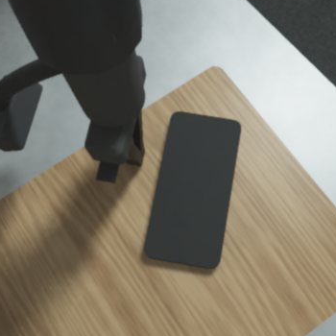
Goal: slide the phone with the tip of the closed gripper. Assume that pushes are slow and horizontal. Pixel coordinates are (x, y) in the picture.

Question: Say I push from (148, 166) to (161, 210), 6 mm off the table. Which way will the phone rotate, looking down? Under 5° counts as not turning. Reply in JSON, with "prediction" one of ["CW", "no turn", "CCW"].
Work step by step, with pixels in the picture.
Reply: In the picture, it goes mostly down.
The center of mass is at (194, 187).
The push's line passes left of the center of mass.
Pushing down, left of the center of mass, turns it counterclockwise.
Answer: {"prediction": "CCW"}
